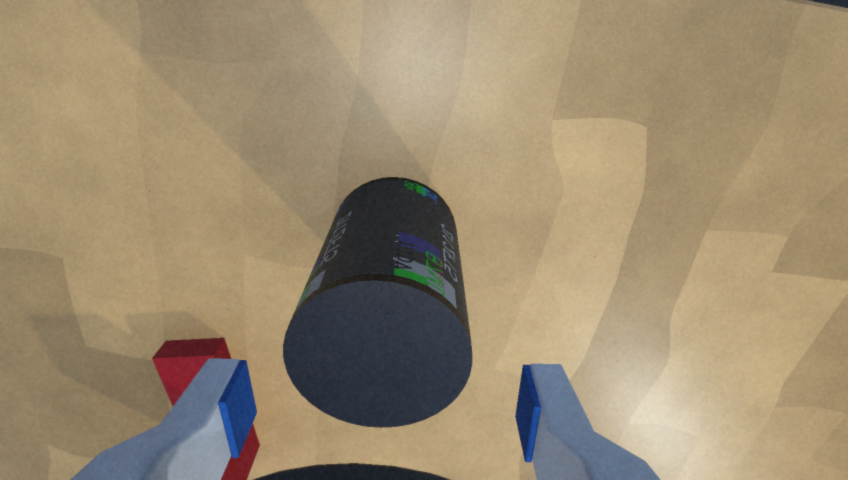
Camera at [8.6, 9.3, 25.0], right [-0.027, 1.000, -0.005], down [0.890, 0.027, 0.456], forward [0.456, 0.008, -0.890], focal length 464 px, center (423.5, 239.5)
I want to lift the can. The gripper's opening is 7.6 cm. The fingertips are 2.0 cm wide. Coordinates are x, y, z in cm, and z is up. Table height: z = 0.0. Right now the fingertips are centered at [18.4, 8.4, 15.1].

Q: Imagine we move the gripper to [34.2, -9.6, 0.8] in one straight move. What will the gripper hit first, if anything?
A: The can

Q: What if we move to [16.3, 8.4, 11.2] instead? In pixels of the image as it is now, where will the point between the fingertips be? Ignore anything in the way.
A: [394, 255]

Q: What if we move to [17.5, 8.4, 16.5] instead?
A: [380, 402]
